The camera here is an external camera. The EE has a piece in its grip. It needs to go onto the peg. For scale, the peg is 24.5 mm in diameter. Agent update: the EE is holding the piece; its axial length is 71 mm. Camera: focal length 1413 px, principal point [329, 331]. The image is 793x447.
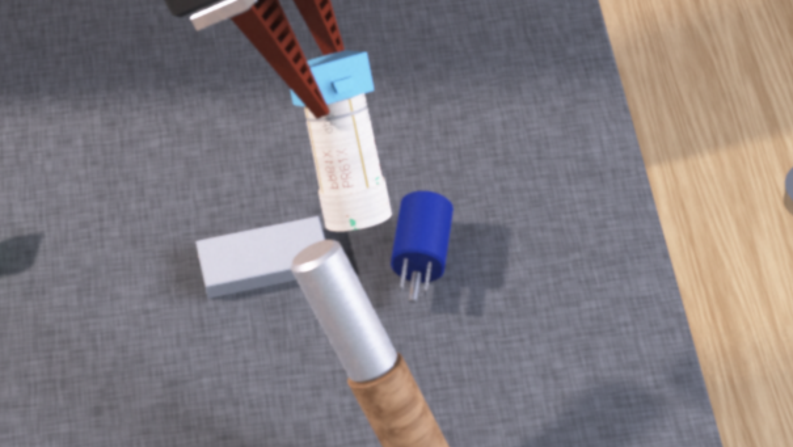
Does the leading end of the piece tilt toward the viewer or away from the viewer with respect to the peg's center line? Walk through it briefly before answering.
If it were straight, the piece would be seen about 70° from end-on
It's seen about 75° from end-on
Its tail end leans 75 - 70 = 5° away from the viewer, so its leading end points toward the viewer
Answer: toward
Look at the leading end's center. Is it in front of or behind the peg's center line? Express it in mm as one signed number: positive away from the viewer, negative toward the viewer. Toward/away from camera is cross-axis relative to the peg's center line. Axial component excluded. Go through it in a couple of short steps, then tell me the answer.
Leading end at [358, 220], peg at [313, 252]
Gap along the axis ≈ 5.9 mm
Pushed straight on, it lands at [364, 231]
Its miss has a component of 5.5 px toward the viewer
Scale that way ≈ 0.79 px/mm
Offset = 5.5 / 0.79 = 7.0 mm
Answer: -7.0
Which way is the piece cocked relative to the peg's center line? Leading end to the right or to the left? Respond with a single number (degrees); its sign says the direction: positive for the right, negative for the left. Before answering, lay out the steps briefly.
Leading end at [358, 220]
50 mm back along its center line: [335, 109]
If it were straight, that would be at [308, 121]
The difference has a component of 30.5 px to the right
At about 2.36 px/mm, that's 30.5 / 2.36 = 12.9 mm
Its tail end leans asin(12.9 / 50) = 15° that way, so its leading end points to the left
Answer: -15
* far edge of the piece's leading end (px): [353, 213]
